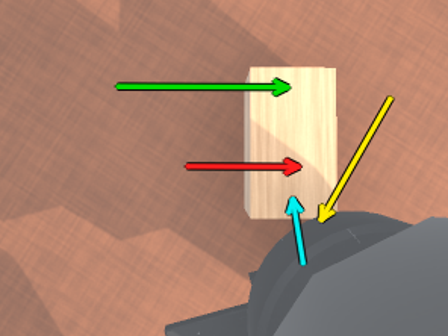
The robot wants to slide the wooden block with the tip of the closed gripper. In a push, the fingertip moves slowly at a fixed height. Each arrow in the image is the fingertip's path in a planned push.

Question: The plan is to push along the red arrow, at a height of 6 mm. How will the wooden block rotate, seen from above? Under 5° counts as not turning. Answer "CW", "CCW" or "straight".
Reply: CCW

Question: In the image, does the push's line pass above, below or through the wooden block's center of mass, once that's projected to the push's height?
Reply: Below it

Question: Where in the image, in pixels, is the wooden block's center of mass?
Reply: [285, 144]
